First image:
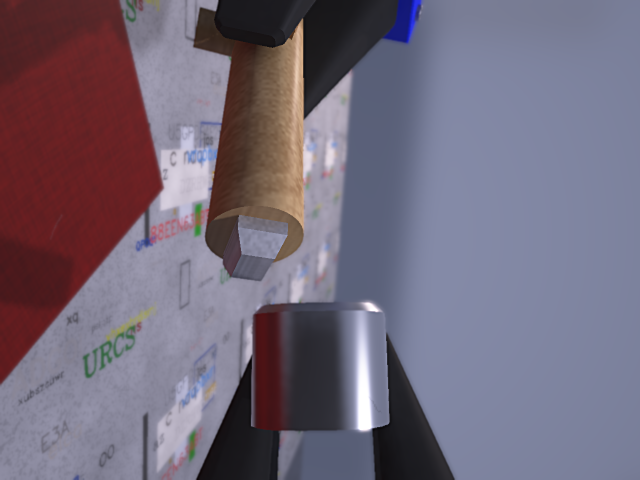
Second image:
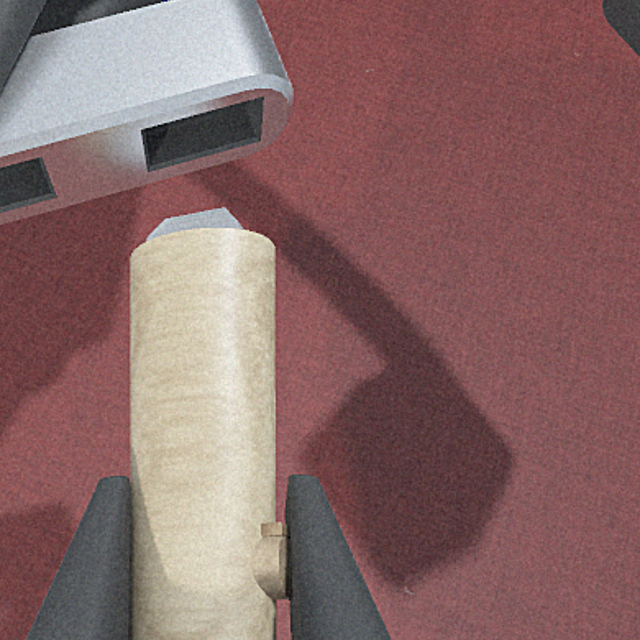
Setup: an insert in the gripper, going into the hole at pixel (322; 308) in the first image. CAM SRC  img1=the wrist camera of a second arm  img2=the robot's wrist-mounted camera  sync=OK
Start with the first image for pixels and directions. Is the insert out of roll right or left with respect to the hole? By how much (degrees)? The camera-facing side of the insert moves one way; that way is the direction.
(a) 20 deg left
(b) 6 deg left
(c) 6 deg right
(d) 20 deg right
d
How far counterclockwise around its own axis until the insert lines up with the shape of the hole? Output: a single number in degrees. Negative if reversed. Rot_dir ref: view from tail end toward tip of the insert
-20
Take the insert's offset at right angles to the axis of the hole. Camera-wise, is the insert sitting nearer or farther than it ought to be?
farther
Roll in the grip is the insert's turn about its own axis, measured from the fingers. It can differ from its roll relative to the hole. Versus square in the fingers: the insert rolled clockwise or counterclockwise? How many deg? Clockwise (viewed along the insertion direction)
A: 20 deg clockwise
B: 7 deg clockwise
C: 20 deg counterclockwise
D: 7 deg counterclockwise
C
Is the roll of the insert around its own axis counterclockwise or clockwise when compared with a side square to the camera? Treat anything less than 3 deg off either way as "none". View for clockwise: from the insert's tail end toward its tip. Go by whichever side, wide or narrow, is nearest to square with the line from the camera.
Counterclockwise
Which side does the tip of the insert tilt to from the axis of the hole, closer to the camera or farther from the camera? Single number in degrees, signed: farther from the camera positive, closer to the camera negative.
-17
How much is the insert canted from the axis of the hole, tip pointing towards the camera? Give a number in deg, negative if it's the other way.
+17
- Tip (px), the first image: (251, 268)
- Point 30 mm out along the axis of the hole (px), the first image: (319, 127)
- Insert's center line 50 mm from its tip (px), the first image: (267, 50)
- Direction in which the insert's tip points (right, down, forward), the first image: [0.00, 0.88, -0.48]
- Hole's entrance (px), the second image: (203, 135)
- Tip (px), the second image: (201, 221)
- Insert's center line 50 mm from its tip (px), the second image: (202, 573)
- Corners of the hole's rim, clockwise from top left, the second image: (145, 130), (259, 99), (257, 140), (151, 169)
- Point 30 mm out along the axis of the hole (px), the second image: (272, 330)
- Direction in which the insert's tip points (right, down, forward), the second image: [0.00, -0.93, 0.37]
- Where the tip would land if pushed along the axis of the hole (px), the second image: (188, 182)
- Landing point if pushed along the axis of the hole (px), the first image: (251, 311)
